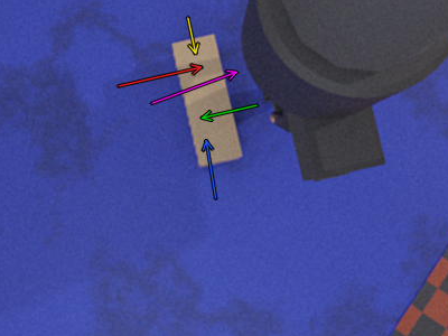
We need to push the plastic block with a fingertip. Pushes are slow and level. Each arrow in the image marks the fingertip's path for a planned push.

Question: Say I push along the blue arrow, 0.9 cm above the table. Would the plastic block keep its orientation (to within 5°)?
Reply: Yes.
